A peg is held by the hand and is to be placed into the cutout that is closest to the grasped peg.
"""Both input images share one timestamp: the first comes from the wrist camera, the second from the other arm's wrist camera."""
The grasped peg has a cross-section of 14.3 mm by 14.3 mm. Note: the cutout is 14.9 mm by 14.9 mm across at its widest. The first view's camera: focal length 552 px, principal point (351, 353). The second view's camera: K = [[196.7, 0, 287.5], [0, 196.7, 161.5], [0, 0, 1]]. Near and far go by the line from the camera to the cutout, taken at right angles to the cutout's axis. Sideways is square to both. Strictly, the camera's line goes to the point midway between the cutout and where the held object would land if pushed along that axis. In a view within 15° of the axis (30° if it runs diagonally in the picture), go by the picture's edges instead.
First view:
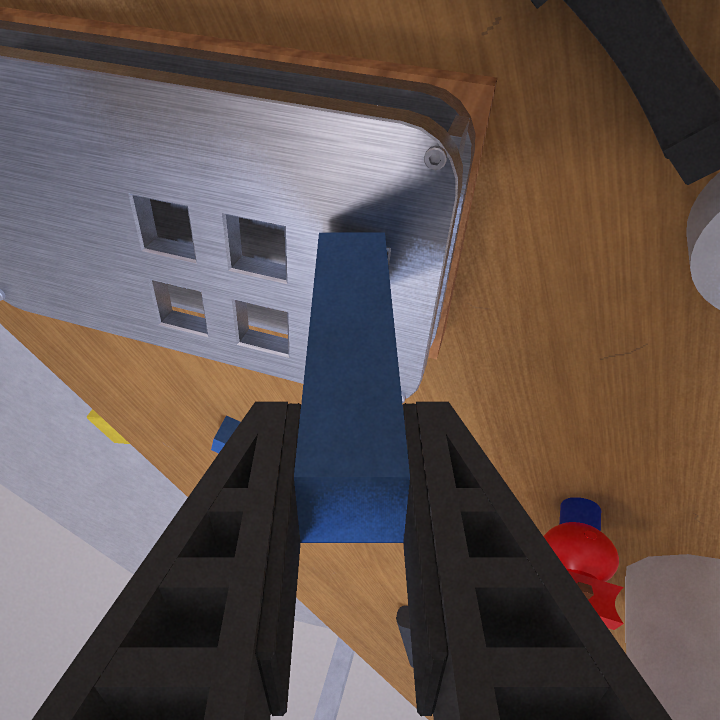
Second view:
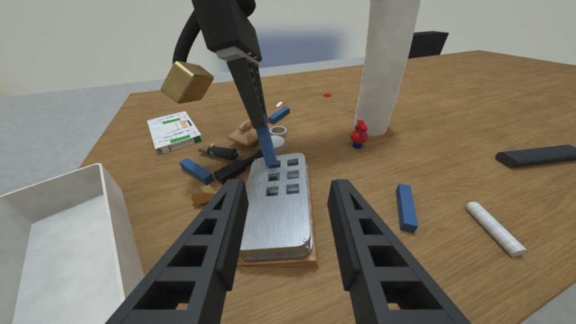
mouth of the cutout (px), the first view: (354, 271)
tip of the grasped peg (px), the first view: (351, 261)
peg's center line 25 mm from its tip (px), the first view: (351, 326)
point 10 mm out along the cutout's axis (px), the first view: (341, 294)
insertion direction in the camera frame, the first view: [0.29, -0.63, 0.72]
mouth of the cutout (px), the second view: (275, 164)
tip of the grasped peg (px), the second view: (271, 163)
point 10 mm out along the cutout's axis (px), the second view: (273, 158)
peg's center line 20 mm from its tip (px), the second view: (268, 149)
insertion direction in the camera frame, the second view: [0.18, 0.77, 0.62]
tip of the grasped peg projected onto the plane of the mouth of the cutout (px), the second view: (272, 164)
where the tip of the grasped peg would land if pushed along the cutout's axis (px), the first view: (355, 256)
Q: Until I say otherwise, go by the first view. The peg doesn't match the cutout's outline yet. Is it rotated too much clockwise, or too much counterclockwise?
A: It's rotated too much counterclockwise.
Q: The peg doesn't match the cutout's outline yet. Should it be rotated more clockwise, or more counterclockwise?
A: It should be rotated more clockwise.
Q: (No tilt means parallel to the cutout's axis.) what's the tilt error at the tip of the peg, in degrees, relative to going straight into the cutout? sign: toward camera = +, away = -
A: -9.7°
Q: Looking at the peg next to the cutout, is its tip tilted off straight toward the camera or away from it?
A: Its tip is tilted off away from the camera.
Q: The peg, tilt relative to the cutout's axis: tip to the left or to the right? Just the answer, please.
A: left
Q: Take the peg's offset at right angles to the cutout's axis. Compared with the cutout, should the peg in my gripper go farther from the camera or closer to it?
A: It should go farther from the camera.
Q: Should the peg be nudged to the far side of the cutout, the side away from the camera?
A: Yes
